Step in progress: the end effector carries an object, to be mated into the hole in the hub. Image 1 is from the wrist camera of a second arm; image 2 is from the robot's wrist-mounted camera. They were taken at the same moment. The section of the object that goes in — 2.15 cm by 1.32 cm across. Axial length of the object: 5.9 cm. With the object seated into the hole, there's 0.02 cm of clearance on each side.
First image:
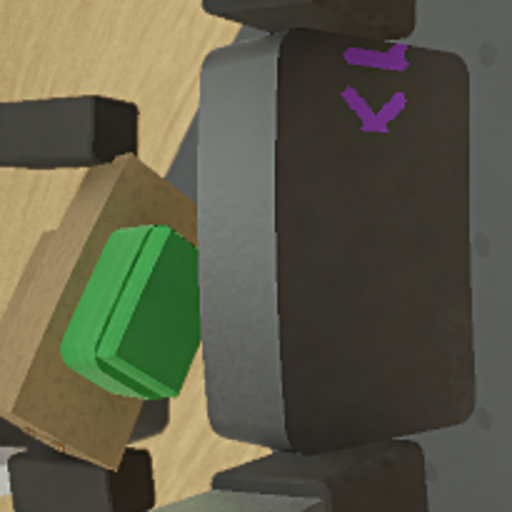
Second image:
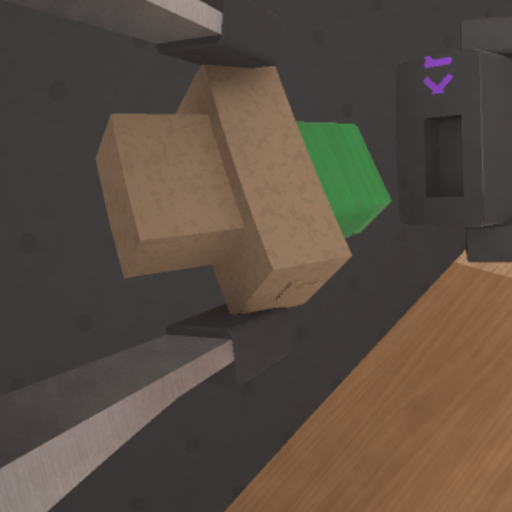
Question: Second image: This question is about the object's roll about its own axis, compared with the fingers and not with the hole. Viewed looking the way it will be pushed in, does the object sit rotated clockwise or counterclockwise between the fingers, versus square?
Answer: counterclockwise
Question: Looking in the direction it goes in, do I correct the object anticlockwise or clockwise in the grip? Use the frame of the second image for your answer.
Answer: clockwise
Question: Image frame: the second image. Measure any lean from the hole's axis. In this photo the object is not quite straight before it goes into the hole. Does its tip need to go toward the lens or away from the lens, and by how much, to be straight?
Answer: Away from the lens, 2°
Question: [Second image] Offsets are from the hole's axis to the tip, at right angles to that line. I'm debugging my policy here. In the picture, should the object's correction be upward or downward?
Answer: Upward
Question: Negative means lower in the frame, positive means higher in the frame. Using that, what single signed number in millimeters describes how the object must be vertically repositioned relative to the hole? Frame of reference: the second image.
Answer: +5.1 mm
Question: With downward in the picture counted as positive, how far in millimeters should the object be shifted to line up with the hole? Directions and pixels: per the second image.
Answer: -5.1 mm
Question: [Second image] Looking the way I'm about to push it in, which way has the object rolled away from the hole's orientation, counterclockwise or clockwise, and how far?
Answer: Counterclockwise, 32°.
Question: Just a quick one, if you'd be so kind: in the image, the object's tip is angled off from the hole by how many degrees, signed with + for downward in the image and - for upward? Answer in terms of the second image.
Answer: -2°
